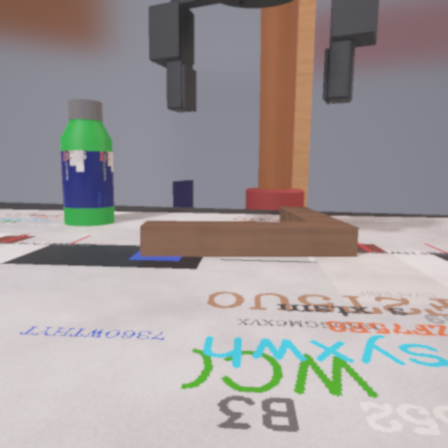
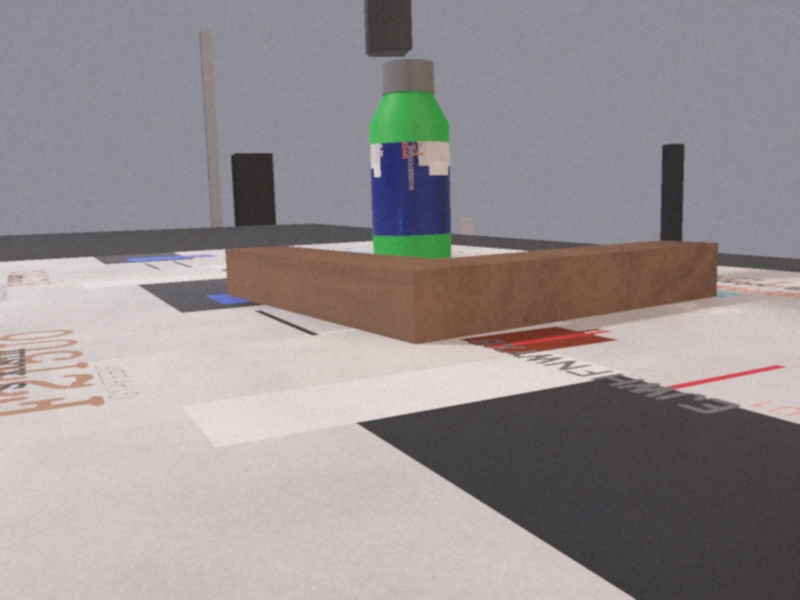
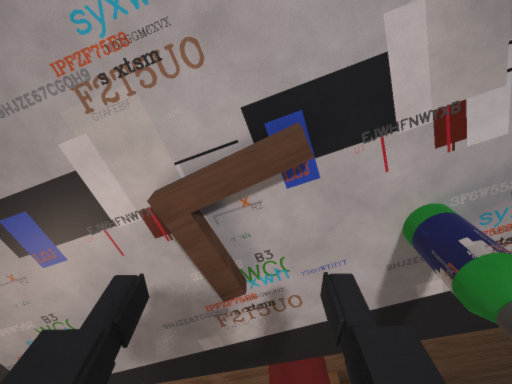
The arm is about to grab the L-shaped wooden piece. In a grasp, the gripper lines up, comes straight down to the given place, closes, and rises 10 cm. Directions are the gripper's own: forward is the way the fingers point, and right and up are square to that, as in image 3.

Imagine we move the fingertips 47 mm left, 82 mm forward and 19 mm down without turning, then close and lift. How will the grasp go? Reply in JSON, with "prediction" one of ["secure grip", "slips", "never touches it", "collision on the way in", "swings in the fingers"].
{"prediction": "secure grip"}

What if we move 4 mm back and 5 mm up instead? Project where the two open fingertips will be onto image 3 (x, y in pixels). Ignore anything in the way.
(142, 282) and (324, 281)

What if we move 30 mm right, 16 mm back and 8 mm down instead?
(202, 324) and (391, 322)

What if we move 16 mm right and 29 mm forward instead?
(191, 249) and (337, 248)

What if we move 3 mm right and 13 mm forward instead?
(161, 267) and (322, 266)

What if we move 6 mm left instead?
(134, 284) and (309, 283)

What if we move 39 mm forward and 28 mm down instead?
(175, 272) and (304, 271)

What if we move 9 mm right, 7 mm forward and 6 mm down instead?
(171, 283) and (334, 282)
